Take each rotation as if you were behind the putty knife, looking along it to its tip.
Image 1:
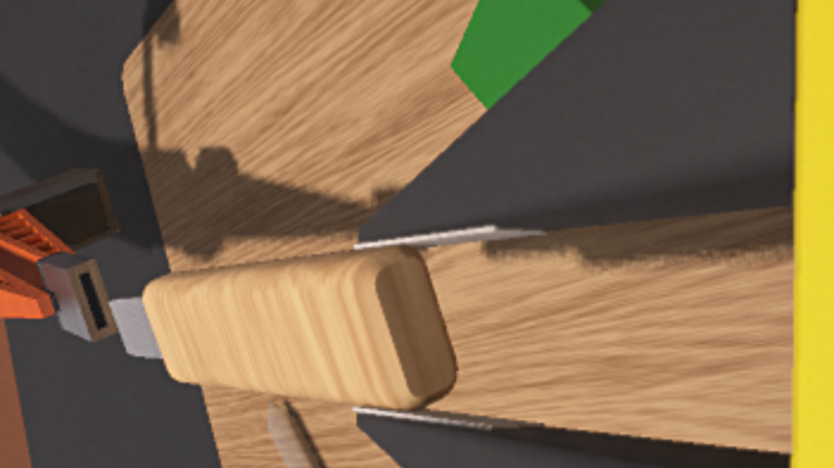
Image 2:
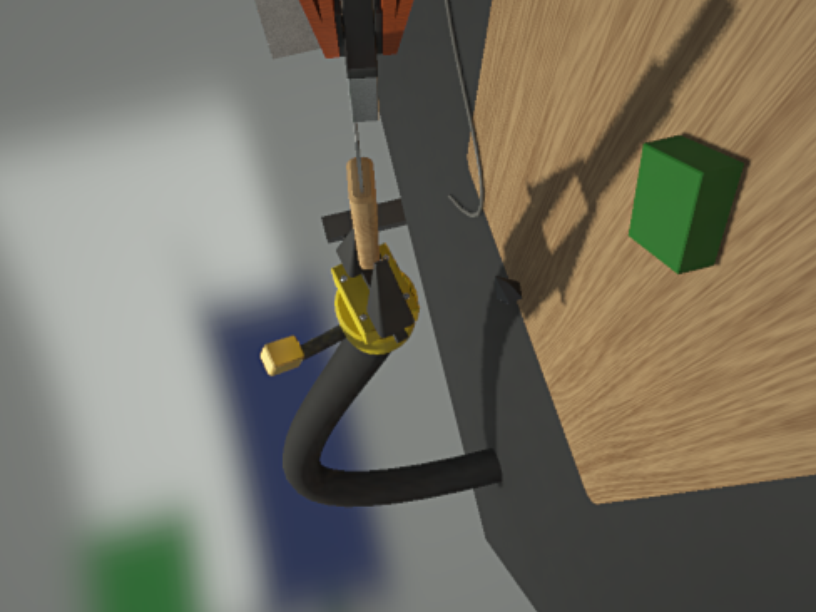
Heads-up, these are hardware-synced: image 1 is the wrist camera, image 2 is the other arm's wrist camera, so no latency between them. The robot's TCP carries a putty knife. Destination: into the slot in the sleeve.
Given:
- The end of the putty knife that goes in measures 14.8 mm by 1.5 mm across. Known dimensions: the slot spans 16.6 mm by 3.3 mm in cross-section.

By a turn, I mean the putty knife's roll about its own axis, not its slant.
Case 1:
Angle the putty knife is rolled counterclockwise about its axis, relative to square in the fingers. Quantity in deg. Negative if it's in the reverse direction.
22

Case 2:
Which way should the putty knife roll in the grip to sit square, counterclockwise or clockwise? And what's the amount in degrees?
Clockwise, 22°
